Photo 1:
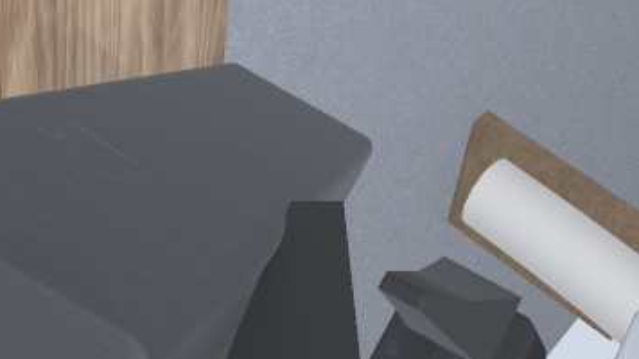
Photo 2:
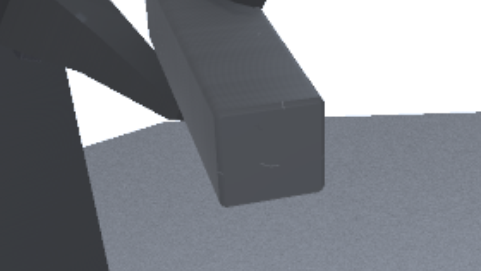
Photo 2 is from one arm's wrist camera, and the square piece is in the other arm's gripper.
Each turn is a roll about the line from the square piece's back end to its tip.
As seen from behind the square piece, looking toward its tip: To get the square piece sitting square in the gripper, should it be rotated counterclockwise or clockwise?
counterclockwise
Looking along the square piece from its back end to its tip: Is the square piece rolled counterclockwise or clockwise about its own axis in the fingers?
clockwise
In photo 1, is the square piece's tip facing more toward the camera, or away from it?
away
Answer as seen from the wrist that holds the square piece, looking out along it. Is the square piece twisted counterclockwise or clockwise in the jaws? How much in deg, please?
29 degrees clockwise
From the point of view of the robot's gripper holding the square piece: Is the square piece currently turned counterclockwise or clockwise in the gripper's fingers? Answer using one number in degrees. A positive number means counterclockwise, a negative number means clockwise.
-29
